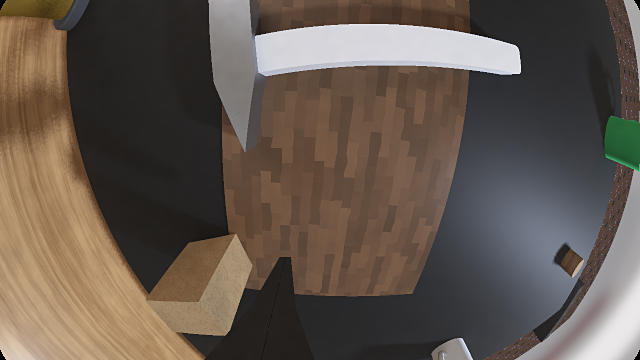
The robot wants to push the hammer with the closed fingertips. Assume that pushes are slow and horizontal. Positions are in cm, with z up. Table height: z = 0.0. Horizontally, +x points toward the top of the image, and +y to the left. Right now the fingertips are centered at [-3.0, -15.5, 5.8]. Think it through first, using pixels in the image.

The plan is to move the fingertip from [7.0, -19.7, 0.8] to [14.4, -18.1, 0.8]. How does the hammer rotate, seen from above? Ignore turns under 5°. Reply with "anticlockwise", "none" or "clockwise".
Center of mass: [257, 51]
Path: [345, 104] to [323, 10]
Looking along the push, its line passes 5.3 cm right of the center of mass.
Pushing on the right turns it counterclockwise.
Answer: anticlockwise
